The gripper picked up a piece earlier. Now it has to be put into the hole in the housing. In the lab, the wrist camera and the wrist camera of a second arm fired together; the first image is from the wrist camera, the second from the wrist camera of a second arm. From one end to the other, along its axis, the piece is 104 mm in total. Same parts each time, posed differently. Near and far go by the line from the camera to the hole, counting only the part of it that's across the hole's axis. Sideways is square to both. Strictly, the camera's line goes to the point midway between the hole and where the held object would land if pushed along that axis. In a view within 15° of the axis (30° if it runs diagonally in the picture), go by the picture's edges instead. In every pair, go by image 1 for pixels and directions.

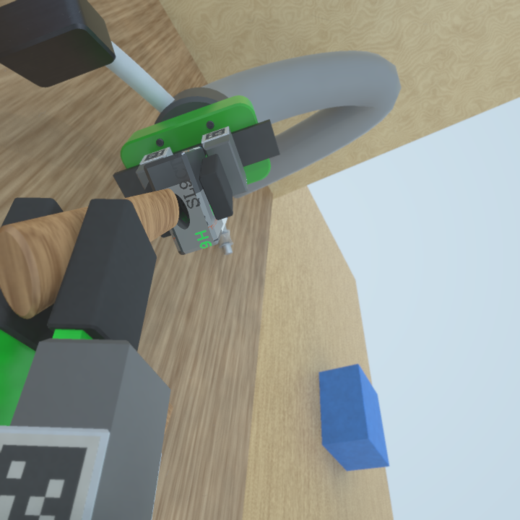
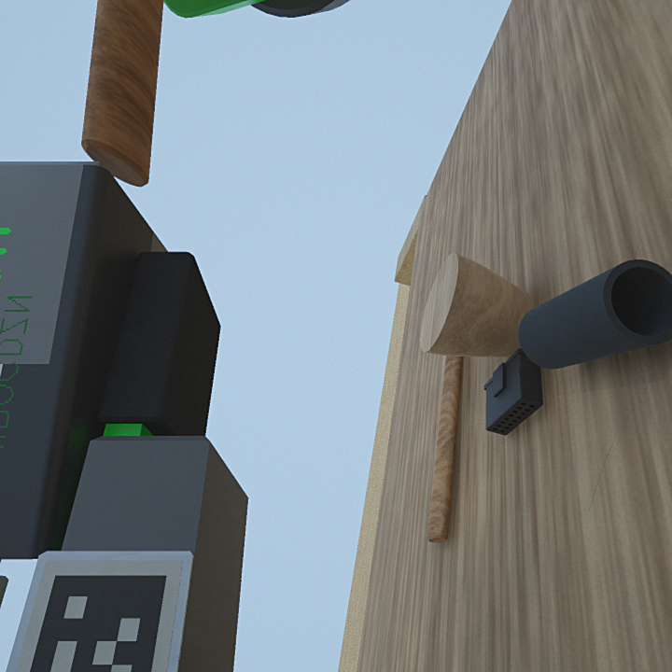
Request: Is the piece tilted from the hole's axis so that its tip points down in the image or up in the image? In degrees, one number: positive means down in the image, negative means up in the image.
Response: 5
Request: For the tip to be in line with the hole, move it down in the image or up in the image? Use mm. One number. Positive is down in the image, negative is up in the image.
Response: 4
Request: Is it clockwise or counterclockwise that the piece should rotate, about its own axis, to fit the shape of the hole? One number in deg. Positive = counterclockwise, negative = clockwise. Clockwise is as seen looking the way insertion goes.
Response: 14
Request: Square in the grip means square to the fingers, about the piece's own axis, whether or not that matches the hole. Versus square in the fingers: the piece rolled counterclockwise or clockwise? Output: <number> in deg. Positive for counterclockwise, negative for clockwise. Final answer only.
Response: 5
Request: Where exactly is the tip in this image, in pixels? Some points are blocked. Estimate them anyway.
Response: (170, 207)
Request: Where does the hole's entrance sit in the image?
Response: (179, 211)
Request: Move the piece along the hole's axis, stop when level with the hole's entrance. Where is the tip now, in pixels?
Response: (176, 202)
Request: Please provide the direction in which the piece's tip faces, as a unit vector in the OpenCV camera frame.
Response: [0.03, -0.24, 0.97]

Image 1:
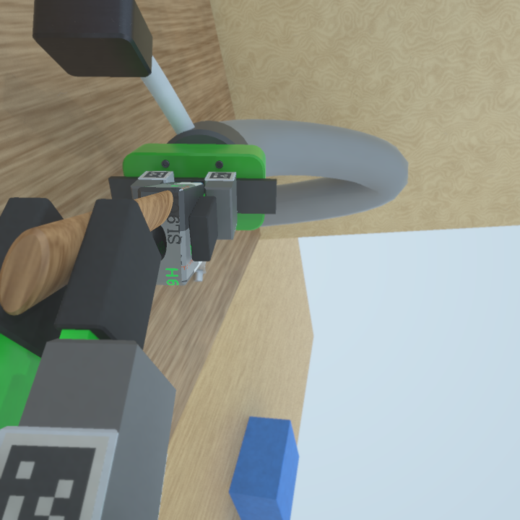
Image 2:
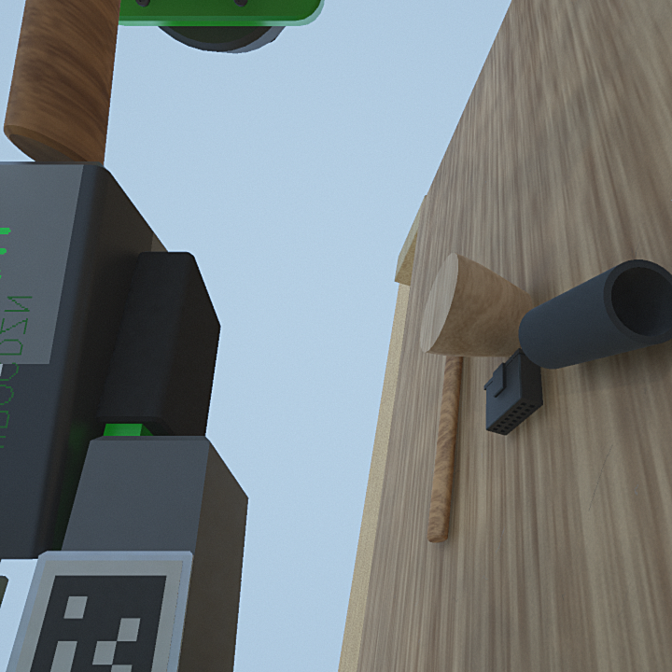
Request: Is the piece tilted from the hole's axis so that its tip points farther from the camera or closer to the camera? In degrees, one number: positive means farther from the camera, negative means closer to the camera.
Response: 2
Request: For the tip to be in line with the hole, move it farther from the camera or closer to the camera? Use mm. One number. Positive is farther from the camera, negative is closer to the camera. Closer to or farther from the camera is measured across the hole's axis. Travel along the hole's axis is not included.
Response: 12
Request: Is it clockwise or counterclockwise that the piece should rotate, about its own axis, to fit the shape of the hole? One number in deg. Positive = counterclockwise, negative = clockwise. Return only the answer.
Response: 25
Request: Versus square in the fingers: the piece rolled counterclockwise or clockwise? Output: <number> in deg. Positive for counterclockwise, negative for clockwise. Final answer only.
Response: -25
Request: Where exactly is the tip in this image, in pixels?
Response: (162, 208)
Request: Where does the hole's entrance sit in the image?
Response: (157, 242)
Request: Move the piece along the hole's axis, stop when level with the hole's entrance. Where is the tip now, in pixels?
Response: (165, 207)
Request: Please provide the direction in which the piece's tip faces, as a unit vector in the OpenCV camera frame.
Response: [-0.02, -0.24, 0.97]
